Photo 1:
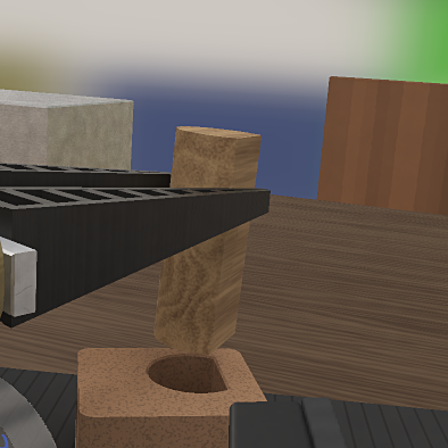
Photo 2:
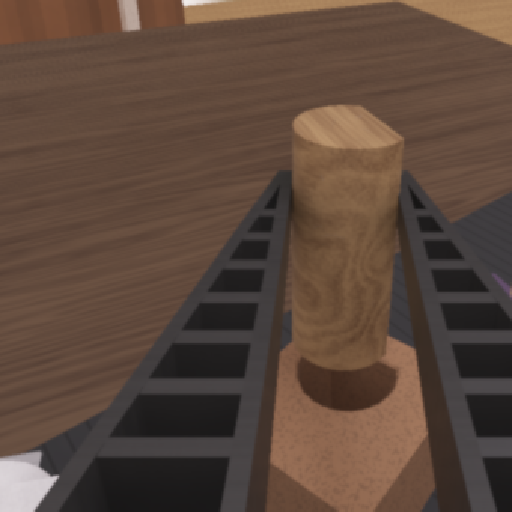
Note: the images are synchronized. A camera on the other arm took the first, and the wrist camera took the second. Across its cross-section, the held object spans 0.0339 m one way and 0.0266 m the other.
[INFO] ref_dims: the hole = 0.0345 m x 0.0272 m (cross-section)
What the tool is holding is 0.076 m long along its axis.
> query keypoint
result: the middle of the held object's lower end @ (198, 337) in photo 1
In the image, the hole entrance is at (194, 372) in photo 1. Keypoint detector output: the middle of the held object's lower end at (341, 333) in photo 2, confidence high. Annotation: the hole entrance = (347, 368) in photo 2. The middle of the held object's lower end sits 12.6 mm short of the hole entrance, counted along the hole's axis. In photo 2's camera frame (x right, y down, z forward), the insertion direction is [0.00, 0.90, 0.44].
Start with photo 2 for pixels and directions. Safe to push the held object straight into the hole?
Not yet. Tilt the held object's back end 3° toward the viewer, pivoting on its tip. Roll it 31° anticlockwise, as seen from its back end. Move the held object 1.9 mm to the right and 3.1 mm toward the viewer. Then push it straight in.
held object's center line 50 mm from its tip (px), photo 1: (215, 205)
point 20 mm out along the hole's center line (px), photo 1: (197, 321)
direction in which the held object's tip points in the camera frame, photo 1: [-0.11, 0.97, 0.21]
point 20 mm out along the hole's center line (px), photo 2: (347, 323)
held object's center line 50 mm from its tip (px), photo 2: (347, 204)
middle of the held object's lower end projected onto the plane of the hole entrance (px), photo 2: (341, 361)
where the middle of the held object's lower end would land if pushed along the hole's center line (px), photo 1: (196, 368)
